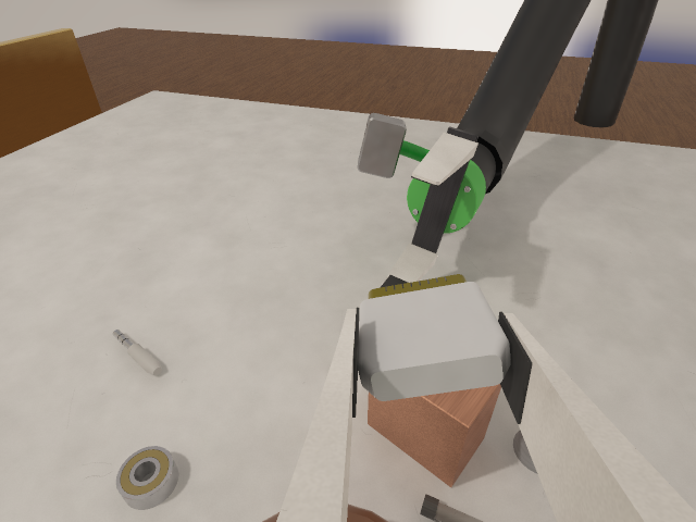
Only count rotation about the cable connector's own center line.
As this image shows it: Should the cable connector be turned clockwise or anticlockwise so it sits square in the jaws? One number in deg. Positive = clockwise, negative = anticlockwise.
13
